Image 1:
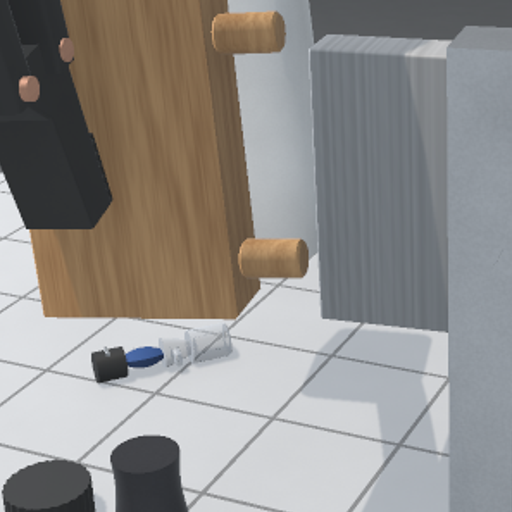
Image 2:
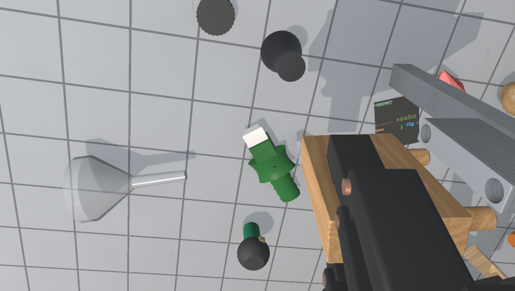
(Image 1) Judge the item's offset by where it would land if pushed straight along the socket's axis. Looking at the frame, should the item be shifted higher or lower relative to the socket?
Lower
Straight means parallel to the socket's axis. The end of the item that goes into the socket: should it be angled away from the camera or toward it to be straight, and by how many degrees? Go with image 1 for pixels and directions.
Toward the camera, 2°
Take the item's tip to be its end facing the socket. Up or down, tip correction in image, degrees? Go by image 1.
Down 5°
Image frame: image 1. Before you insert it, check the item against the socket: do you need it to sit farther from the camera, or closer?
Farther
